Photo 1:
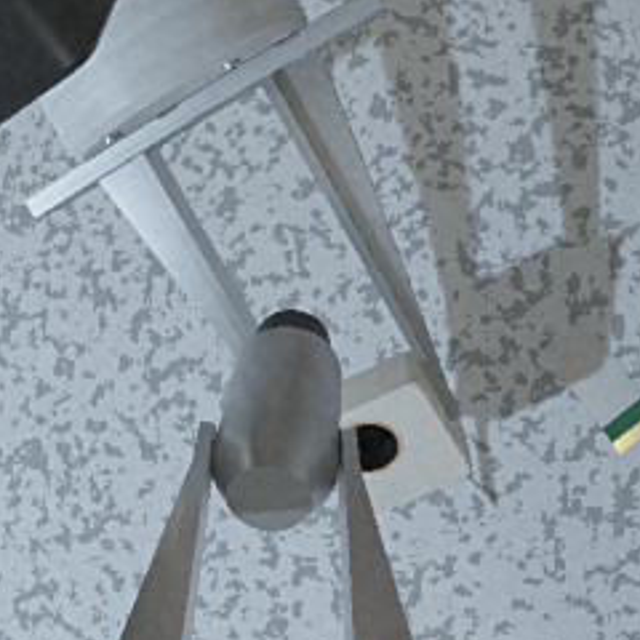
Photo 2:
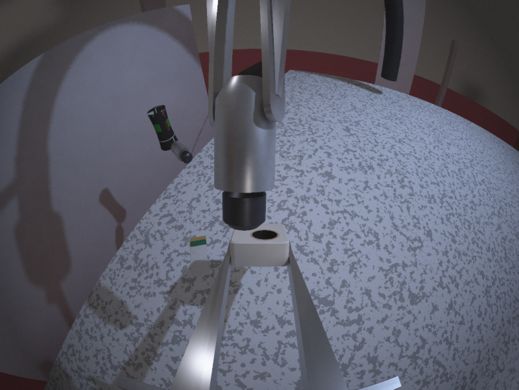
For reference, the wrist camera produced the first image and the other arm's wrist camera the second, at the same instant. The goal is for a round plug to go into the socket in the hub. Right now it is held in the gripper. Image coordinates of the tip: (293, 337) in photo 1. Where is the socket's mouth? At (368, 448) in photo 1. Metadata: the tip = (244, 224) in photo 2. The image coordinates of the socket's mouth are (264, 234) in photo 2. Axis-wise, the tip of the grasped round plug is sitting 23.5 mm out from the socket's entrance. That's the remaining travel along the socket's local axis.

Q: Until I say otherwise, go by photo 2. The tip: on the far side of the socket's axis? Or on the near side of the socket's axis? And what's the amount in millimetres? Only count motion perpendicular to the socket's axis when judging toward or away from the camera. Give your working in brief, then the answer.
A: Photo 2: tip at (244, 224), socket at (264, 234)
Photo 1: tip at (293, 337), socket at (368, 448)
Let g be the gap along the axis, d the offset away from photo 2's camera, and s the offset to the right in photo 2
s ≈ -9.4 mm
In photo 2 it looks 3.4 mm out along the axis: 0.93 g + 0.37 d + 0.01 s = 3.4
In photo 1 it looks -23.4 mm out along the axis: 0.62 g + 0.7 d + 0.35 s = -23.4
Solving: g = 23.4 mm, d = -49.5 mm
Answer: near side, 49.5 mm
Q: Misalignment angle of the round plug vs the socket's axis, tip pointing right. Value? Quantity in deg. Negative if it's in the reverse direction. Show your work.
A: Tip at (244, 224)
50 mm back along its center line: (246, 82)
If it were straight, that would be at (243, 83)
The difference has a component of 3.1 px right
At about 2.91 px/mm, that's 3.1 / 2.91 = 1.1 mm
Its back end leans asin(1.1 / 50) = 1° that way, so its tip points left
Answer: -1
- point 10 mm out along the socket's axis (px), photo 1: (369, 473)
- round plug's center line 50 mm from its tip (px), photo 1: (269, 499)
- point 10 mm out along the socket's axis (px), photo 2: (264, 219)
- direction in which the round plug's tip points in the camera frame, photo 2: [-0.02, 0.98, 0.22]
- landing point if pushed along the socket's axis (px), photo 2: (245, 279)
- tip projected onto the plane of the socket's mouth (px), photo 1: (296, 284)
